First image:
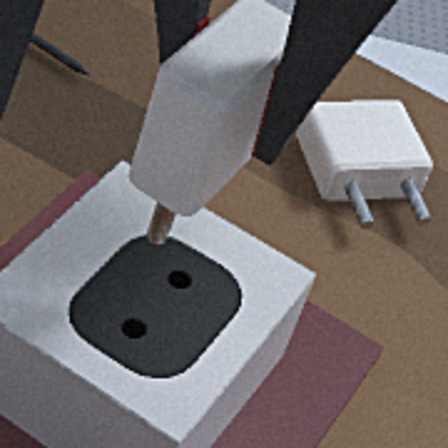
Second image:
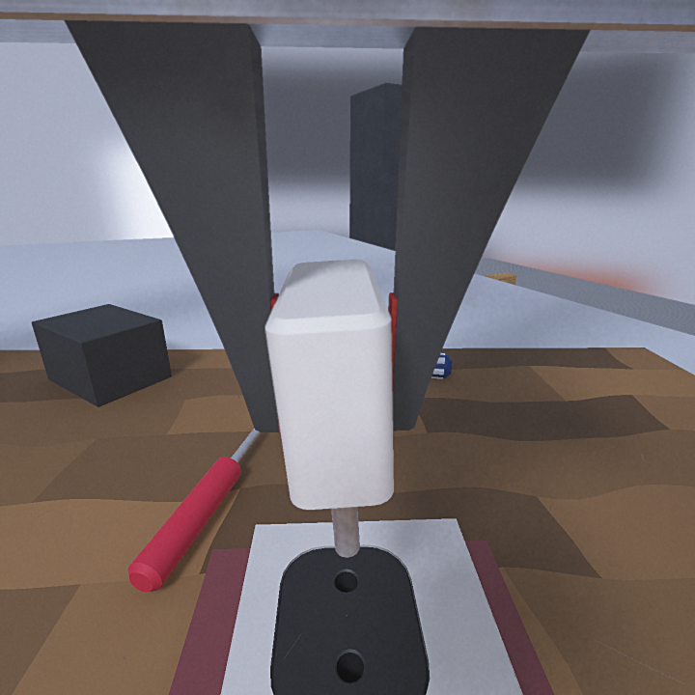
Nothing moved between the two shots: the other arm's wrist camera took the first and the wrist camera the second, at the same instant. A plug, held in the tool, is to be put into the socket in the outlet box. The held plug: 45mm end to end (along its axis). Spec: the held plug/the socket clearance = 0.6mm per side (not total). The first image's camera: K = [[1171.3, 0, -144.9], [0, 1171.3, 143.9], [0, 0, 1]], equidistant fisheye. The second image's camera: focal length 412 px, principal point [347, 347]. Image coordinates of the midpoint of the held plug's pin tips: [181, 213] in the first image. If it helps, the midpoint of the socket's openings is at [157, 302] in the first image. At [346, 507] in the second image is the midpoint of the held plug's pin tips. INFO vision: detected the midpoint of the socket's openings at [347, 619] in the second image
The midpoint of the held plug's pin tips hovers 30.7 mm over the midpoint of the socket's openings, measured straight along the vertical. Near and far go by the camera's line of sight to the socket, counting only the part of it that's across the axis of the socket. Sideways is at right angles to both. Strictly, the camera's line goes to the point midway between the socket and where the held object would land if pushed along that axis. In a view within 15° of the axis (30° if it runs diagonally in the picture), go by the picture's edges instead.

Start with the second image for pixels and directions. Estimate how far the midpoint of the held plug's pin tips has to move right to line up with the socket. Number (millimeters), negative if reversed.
0.6

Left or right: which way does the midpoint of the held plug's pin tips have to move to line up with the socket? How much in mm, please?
0.6 mm right

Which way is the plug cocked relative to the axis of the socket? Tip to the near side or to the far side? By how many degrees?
1° to the far side
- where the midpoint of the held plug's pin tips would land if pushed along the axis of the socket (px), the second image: [345, 613]
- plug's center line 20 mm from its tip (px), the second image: [339, 422]
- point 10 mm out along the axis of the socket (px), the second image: [348, 587]

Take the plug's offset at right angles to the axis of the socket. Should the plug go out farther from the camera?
No

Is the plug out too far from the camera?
Yes
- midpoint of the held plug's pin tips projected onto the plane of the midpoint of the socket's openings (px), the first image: [156, 307]
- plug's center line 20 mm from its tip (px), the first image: [205, 144]

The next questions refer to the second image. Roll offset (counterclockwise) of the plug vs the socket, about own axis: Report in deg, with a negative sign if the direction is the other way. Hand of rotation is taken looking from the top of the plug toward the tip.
-1

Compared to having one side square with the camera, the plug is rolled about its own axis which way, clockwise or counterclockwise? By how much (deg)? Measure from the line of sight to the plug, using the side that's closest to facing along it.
2° clockwise

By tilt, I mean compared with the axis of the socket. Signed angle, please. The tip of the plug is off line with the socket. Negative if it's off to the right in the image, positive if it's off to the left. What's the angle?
-4°

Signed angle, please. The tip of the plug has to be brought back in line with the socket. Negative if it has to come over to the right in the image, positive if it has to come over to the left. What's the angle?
4°
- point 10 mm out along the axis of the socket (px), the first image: [165, 273]
